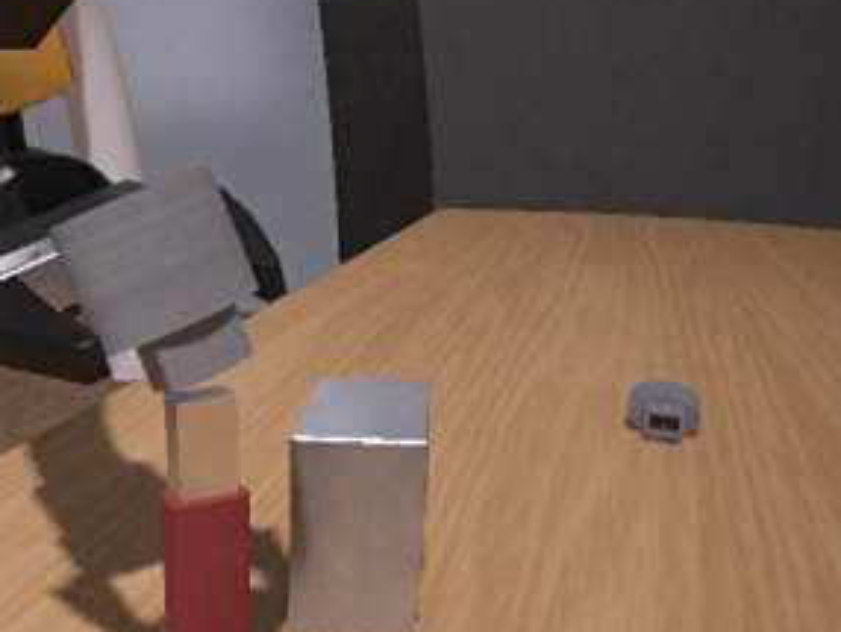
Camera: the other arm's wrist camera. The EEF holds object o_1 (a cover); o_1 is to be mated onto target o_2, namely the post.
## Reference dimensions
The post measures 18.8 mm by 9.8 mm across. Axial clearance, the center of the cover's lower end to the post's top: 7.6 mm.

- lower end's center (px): [203, 374]
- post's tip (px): [200, 394]
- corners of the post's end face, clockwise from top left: [162, 395], [223, 384], [237, 393], [175, 403]
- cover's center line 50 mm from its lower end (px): [131, 201]
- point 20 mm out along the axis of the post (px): [195, 323]
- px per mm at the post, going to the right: 3.6
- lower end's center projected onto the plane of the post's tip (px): [205, 401]
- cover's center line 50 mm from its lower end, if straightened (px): [189, 187]

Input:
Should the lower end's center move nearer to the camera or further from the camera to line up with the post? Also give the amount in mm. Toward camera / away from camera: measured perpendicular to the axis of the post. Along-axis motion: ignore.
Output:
Can't tell exactly from this view: probably between 3.0 mm further and 15.0 mm further. A closer look or another angle would help.

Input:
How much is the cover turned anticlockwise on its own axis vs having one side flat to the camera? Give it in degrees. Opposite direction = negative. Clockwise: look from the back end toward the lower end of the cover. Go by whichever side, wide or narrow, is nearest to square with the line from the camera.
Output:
+21

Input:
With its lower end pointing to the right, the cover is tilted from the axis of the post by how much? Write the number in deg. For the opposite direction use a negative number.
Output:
+18

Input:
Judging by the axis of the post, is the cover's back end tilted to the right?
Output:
no

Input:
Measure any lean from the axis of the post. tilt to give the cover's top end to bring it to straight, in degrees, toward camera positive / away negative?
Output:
+5°

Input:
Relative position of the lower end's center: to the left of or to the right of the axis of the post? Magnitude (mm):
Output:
right, 1.3 mm
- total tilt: 19°
